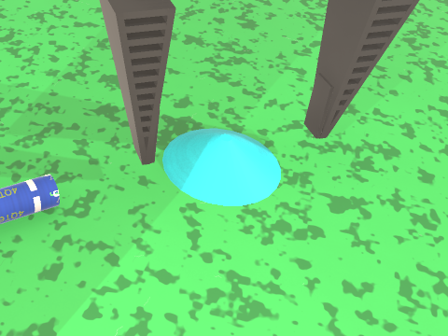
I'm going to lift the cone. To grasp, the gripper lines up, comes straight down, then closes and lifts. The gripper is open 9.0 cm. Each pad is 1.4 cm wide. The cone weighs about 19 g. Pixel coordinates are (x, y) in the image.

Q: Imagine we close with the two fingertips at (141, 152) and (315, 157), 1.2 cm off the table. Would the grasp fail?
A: Yes
